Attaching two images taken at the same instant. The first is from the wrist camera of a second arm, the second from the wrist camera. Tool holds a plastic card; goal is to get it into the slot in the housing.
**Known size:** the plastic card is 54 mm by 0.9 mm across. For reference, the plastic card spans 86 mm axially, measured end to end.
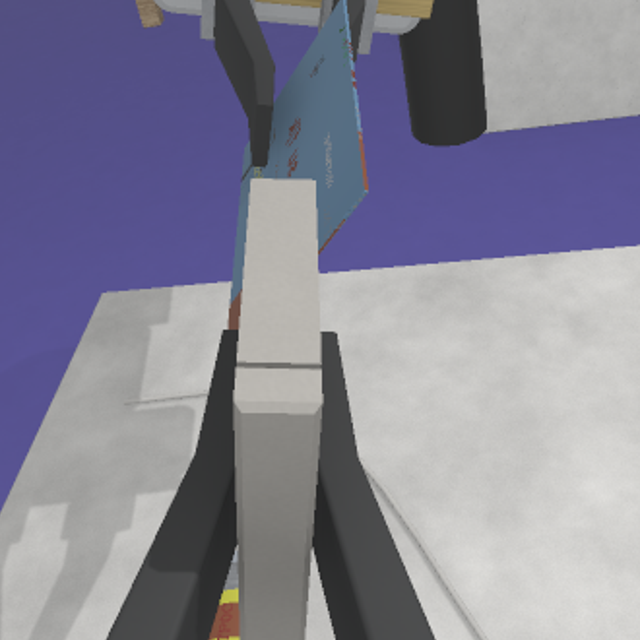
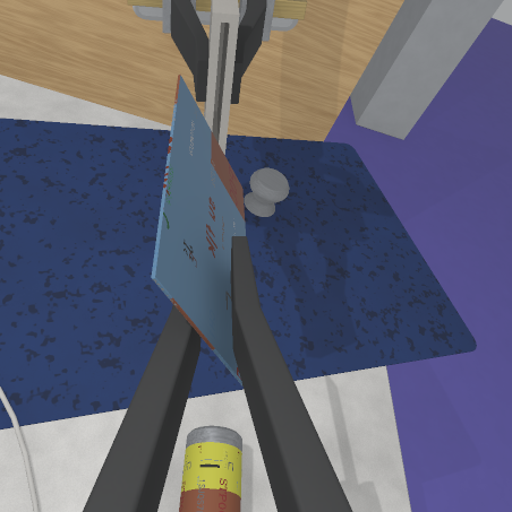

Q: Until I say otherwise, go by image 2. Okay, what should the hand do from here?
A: Twist the plastic card 28.5 degrees clockwise, as seen from its rear end. Move the plastic card 2.3 mm right and 7.4 mm towards the camera. Then push it straight in.
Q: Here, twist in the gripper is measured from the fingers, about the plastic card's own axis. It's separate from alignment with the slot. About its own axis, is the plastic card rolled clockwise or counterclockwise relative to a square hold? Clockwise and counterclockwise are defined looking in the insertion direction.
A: counterclockwise
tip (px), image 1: (289, 290)
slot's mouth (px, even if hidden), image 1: (279, 331)
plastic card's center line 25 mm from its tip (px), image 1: (290, 211)
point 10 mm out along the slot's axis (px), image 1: (280, 290)
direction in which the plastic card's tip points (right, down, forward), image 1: [-0.01, 0.61, -0.79]
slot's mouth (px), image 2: (219, 93)
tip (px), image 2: (213, 136)
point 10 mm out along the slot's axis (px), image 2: (219, 106)
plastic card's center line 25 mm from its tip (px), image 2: (213, 178)
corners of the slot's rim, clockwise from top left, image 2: (220, 22), (229, 22), (217, 152), (210, 152)
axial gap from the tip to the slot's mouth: 18.4 mm
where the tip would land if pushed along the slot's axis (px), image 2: (213, 110)
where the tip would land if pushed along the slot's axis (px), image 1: (288, 362)
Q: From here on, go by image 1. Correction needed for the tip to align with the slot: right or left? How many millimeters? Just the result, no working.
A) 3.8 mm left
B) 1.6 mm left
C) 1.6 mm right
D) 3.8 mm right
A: B
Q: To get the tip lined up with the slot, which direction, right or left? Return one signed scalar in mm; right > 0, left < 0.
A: -1.6
